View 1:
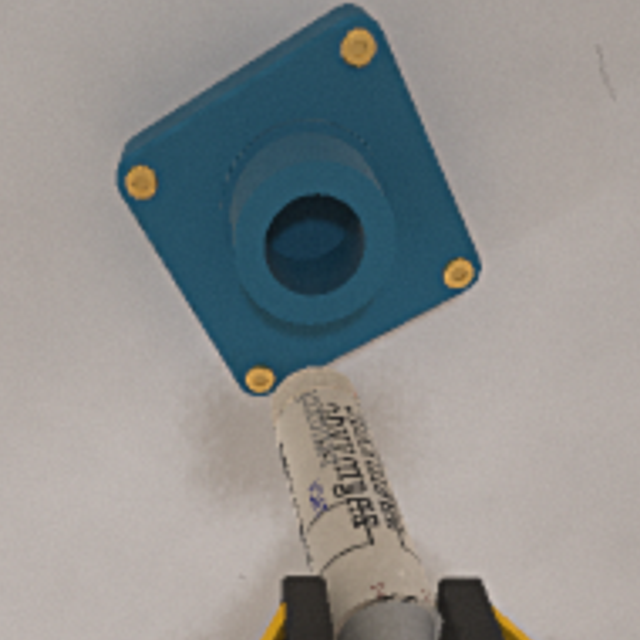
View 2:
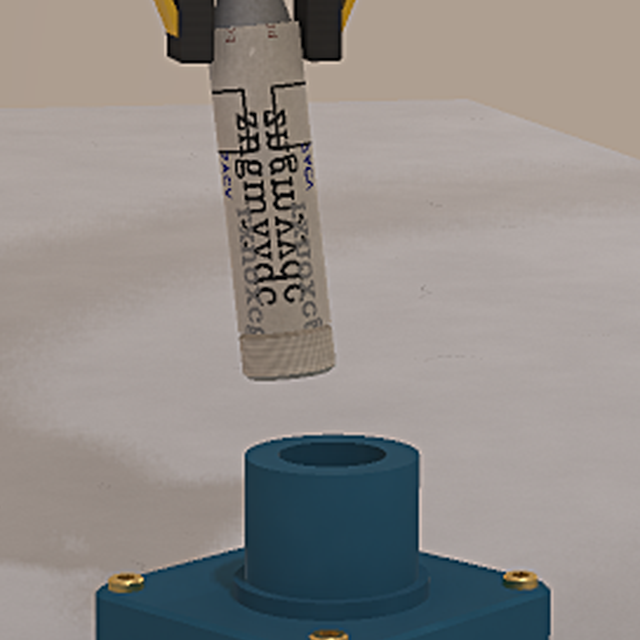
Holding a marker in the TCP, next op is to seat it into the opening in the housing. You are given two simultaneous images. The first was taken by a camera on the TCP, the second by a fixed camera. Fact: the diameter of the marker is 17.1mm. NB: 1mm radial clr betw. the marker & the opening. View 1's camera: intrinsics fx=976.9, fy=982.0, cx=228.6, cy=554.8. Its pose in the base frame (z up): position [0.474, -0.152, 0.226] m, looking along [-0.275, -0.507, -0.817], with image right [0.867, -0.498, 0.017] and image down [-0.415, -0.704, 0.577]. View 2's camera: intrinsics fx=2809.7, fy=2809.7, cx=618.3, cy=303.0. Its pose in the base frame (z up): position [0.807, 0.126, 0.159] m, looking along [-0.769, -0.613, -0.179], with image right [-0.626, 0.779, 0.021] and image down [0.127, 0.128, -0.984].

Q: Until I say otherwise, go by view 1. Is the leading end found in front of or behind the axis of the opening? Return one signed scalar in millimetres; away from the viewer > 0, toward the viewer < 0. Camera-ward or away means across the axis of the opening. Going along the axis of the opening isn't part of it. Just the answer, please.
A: +26.9
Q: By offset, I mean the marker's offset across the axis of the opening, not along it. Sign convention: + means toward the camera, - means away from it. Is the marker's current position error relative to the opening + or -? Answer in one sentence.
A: The error is -.
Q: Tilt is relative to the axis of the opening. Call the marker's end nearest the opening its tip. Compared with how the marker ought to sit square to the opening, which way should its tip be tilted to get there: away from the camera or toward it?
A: Away from the camera
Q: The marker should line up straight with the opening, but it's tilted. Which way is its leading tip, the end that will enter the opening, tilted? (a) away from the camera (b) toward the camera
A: b
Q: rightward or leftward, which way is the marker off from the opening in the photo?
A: leftward
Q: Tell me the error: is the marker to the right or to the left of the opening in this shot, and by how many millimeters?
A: To the left, 6.9 millimeters
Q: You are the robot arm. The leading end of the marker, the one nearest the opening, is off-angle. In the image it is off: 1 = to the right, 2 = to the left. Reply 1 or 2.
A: 2
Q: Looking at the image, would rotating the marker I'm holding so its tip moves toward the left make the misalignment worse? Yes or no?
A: Yes
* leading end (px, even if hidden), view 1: (312, 402)
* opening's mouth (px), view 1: (314, 246)
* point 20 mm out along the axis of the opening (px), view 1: (325, 284)
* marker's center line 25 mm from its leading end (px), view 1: (336, 478)
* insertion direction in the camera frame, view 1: [-0.02, -0.58, 0.82]
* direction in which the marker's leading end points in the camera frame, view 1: [-0.10, -0.65, 0.75]
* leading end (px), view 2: (290, 373)
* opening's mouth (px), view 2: (332, 454)
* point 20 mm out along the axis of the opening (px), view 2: (332, 342)
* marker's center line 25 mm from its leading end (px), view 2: (275, 239)
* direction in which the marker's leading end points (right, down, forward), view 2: [0.09, 0.99, 0.12]
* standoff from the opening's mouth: 8.8 mm
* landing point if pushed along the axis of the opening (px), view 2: (290, 420)
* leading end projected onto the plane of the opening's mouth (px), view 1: (309, 383)
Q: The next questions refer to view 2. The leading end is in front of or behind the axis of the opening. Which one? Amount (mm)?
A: 26.8 mm behind
